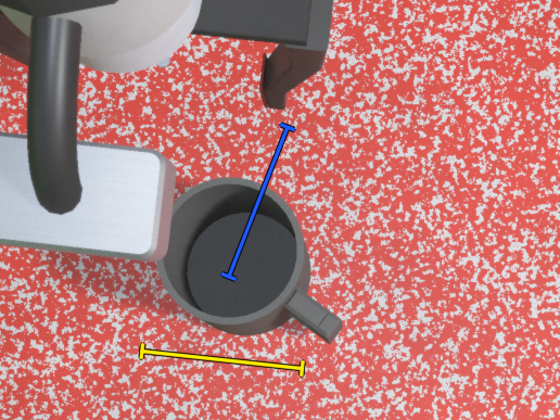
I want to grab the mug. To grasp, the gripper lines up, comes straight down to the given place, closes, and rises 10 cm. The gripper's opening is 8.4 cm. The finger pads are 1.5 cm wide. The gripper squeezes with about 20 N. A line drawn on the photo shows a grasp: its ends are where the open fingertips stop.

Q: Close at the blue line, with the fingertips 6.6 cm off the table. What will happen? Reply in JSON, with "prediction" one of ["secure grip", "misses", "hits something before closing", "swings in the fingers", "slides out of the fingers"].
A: {"prediction": "secure grip"}
